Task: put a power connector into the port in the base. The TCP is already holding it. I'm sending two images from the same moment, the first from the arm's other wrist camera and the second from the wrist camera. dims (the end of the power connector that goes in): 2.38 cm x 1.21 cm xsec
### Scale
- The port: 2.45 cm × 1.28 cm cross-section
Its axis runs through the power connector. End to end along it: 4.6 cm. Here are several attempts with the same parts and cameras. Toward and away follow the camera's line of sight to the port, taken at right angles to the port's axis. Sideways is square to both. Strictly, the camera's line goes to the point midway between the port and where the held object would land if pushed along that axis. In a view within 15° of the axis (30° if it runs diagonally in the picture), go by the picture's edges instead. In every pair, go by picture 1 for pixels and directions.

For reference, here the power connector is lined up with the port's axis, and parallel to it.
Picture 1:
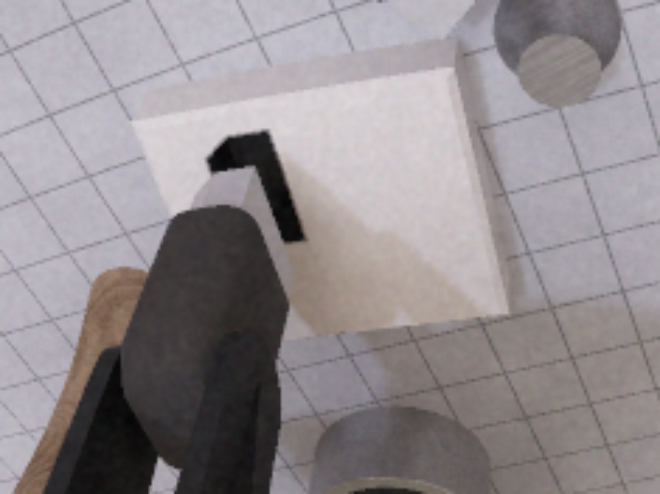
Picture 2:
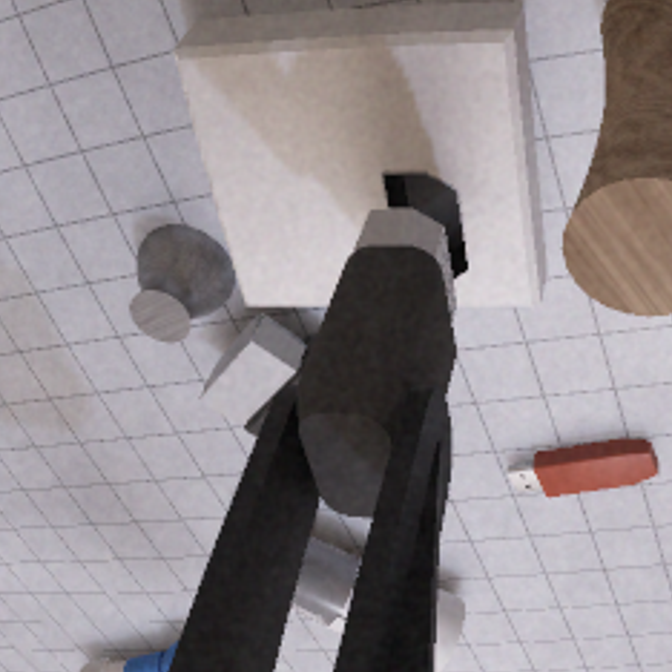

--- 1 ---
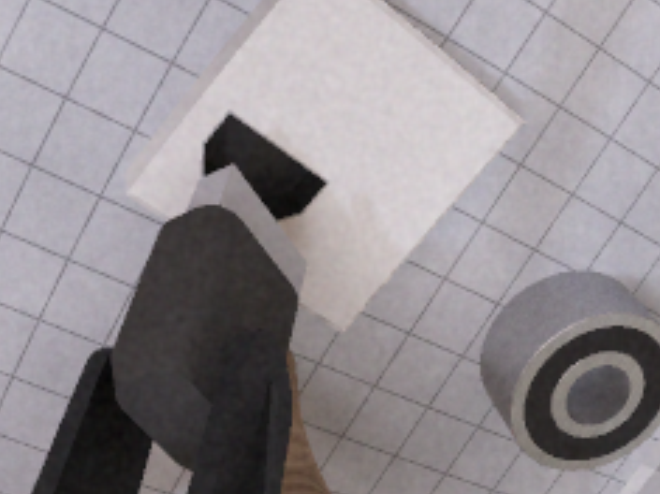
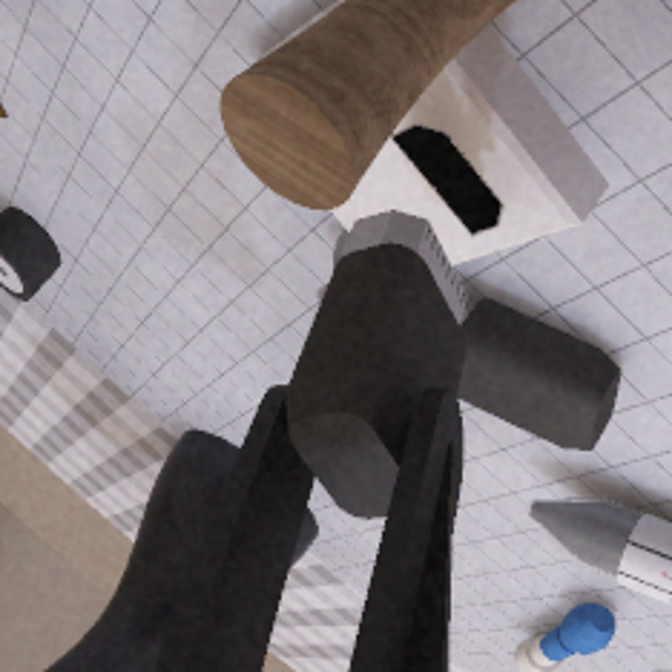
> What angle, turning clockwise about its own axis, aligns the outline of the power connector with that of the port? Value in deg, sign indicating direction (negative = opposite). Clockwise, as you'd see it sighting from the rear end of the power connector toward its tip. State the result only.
-18
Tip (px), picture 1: (243, 225)

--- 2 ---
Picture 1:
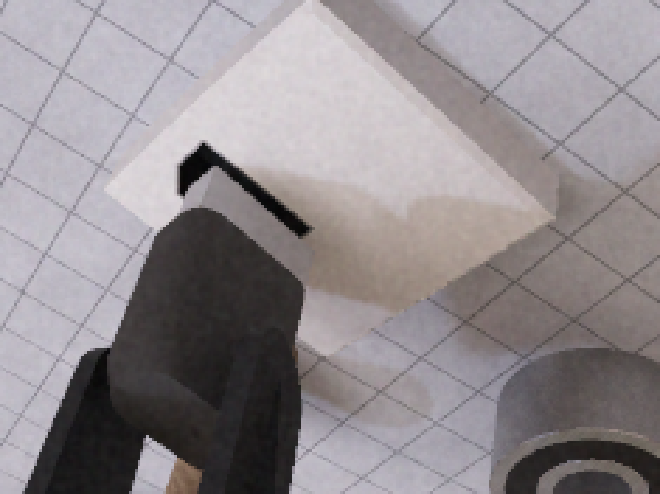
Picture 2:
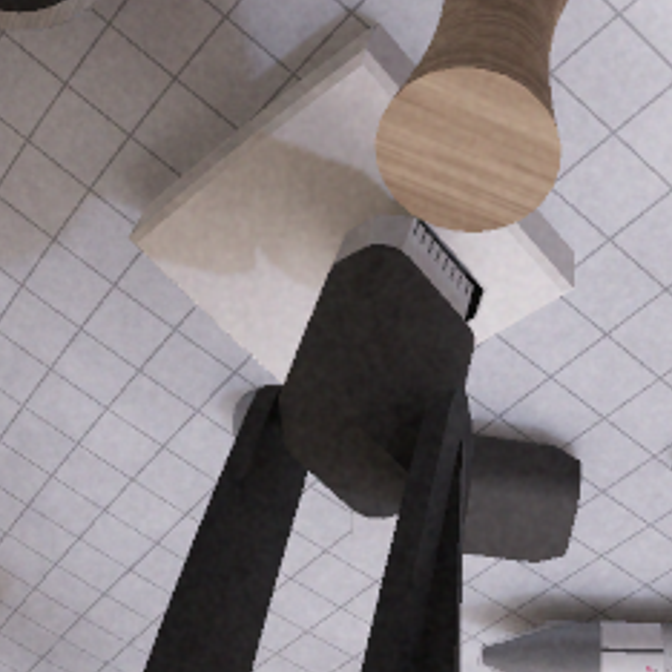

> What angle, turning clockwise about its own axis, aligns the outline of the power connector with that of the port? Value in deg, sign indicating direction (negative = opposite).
-3

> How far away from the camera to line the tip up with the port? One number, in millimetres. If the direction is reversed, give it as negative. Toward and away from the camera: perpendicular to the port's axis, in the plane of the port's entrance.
-2.2
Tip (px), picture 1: (243, 225)
